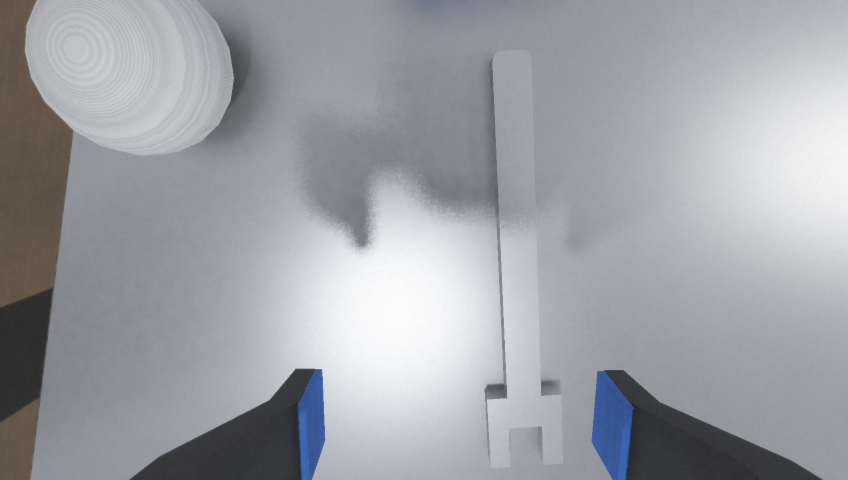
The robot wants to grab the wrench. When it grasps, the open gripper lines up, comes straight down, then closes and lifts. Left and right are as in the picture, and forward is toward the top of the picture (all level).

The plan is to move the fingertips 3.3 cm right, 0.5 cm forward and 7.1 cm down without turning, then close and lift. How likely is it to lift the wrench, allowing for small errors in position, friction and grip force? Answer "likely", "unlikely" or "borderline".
unlikely
